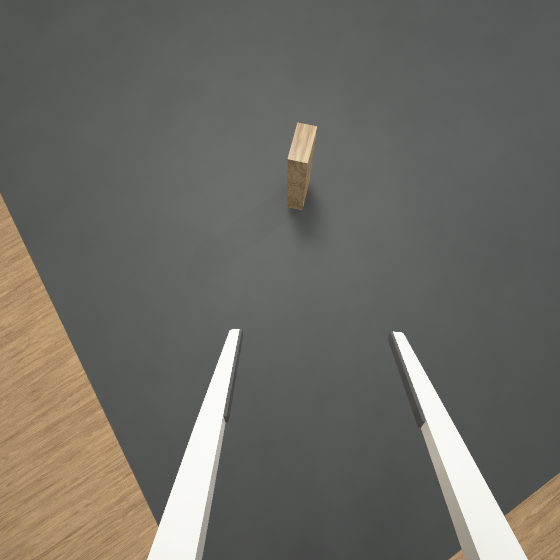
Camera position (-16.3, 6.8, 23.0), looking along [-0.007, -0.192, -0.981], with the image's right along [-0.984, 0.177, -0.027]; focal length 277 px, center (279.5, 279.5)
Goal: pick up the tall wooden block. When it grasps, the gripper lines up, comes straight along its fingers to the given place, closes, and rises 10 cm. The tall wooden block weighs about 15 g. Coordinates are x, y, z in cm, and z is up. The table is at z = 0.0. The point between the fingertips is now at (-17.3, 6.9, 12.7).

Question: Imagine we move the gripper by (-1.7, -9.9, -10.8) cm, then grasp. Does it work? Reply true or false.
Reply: false

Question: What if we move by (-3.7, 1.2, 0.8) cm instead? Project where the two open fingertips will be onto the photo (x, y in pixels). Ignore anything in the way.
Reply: (355, 347) and (518, 349)

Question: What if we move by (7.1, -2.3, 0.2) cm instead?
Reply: (47, 304) and (186, 306)
